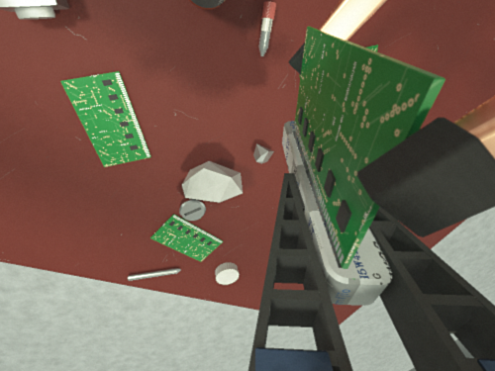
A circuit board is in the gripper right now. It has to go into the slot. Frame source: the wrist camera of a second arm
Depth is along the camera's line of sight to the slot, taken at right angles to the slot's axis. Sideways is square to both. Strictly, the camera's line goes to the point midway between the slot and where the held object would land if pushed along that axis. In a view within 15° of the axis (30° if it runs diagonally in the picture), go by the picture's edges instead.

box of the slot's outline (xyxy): [292, 131, 343, 261]
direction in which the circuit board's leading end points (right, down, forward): [0.04, 0.80, 0.60]
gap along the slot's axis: 5.0 mm
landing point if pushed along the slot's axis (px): (309, 179)
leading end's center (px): (310, 170)
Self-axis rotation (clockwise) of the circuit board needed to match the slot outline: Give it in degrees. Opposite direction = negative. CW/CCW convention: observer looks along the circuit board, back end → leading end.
-1
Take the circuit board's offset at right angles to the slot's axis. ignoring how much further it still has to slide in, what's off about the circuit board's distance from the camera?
it's too close
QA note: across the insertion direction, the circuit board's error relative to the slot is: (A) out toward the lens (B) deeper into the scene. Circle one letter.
A
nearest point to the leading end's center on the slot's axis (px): (311, 166)
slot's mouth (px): (309, 174)
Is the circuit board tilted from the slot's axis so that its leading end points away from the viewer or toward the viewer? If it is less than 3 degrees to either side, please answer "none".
none
